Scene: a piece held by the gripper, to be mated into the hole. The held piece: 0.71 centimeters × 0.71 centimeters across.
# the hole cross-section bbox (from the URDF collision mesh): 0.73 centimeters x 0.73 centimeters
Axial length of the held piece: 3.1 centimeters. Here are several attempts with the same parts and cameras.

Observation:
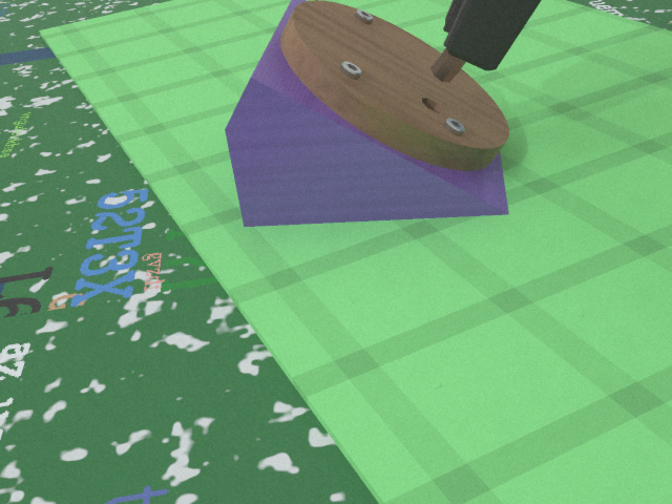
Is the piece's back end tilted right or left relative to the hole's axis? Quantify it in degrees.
right, 5 degrees

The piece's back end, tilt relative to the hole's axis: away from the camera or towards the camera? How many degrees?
towards, 17 degrees

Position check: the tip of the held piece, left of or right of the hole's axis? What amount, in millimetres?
left, 3.0 mm

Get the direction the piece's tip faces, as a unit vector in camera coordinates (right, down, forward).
[-0.44, 0.51, 0.74]

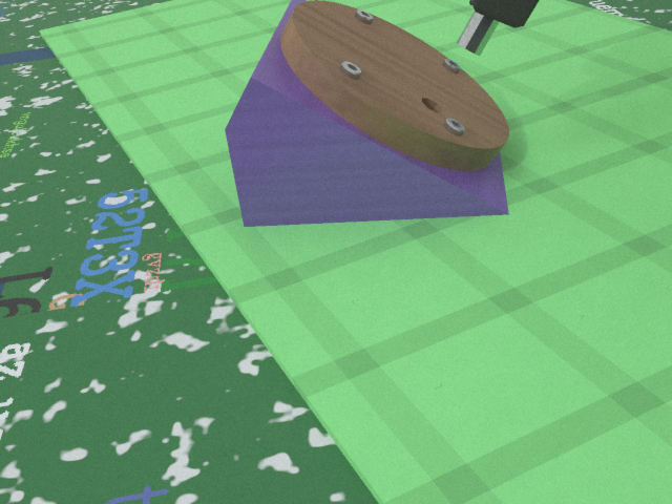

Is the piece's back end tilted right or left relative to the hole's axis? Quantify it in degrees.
left, 3 degrees

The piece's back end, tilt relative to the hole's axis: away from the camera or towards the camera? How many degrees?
away, 11 degrees

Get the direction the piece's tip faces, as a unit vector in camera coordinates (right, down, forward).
[-0.46, 0.82, 0.34]

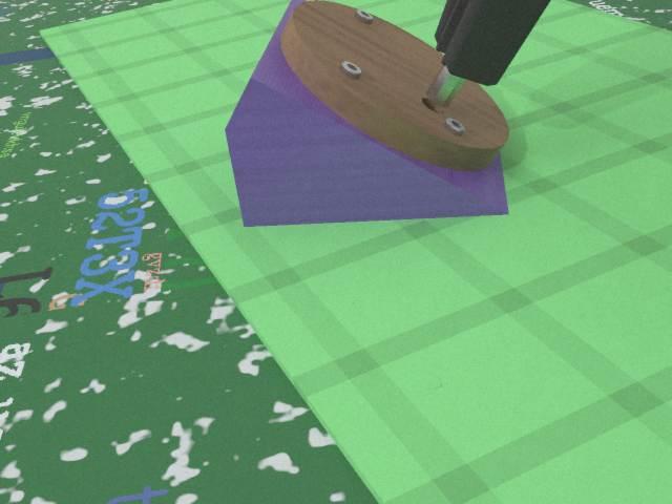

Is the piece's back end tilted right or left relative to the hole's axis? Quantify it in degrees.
0 degrees

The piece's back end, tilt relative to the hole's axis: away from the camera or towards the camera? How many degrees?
0 degrees

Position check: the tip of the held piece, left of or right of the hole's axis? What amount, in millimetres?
0.0 mm

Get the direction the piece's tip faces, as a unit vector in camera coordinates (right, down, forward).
[-0.47, 0.72, 0.51]

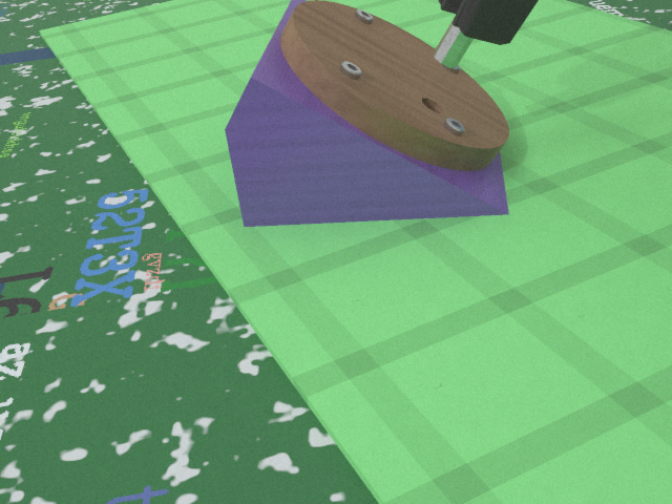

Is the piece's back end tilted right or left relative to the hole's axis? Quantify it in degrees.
left, 1 degree

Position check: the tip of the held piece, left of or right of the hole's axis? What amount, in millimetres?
left, 4.1 mm

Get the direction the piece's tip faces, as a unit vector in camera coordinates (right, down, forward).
[-0.45, 0.73, 0.51]

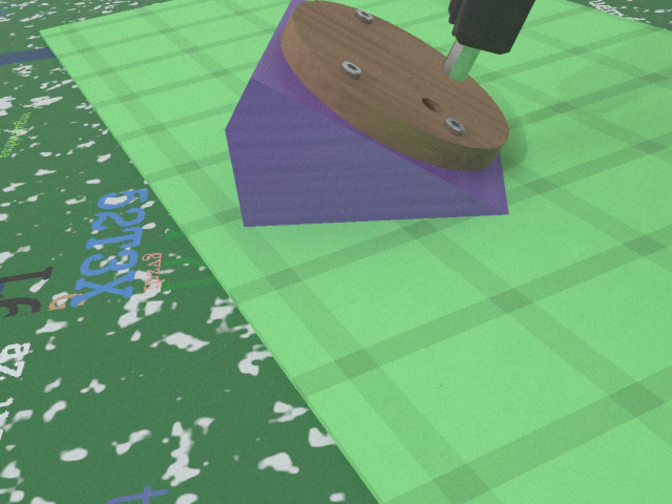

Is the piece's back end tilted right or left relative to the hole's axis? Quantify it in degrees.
left, 5 degrees

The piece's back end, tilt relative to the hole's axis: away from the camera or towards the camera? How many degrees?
towards, 3 degrees

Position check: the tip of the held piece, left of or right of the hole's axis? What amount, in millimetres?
left, 0.1 mm

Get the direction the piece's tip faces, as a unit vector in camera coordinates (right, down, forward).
[-0.38, 0.75, 0.55]

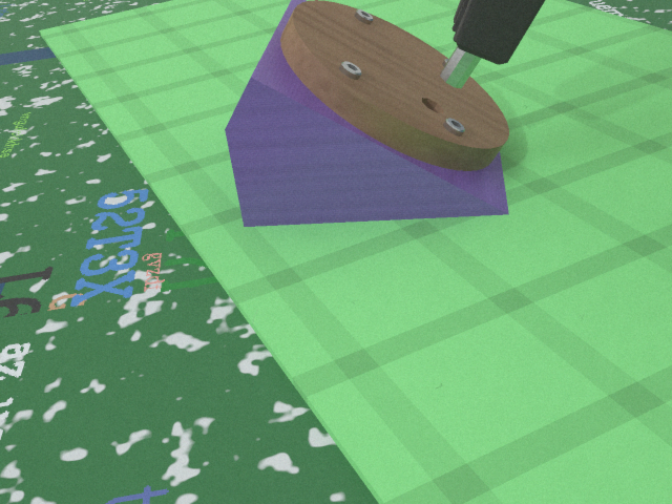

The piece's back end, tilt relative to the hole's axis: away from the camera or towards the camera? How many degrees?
towards, 1 degree

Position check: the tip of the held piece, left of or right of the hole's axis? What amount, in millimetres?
right, 0.4 mm

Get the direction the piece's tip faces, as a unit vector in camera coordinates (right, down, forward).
[-0.47, 0.71, 0.53]

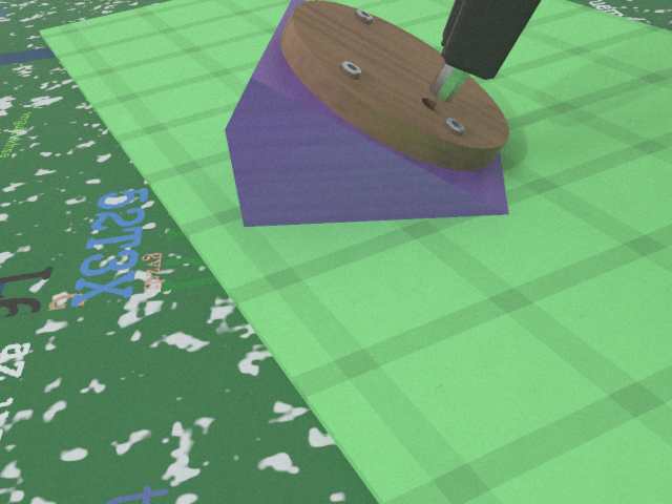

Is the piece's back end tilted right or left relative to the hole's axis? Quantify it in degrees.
0 degrees

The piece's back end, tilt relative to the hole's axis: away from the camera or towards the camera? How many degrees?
0 degrees

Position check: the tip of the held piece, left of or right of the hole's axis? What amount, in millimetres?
0.0 mm

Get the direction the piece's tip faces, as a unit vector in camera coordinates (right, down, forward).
[-0.47, 0.72, 0.51]

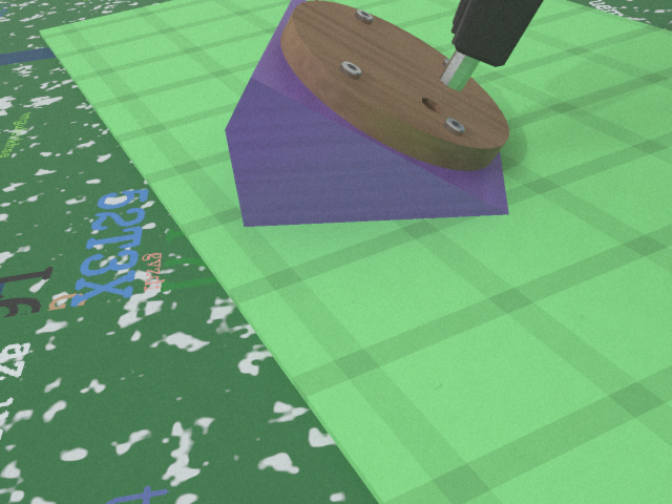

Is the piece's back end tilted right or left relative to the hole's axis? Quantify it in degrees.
left, 1 degree

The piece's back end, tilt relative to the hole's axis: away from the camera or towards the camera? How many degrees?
away, 5 degrees

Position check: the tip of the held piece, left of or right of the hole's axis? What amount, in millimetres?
right, 0.8 mm

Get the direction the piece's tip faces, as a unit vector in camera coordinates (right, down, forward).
[-0.47, 0.77, 0.42]
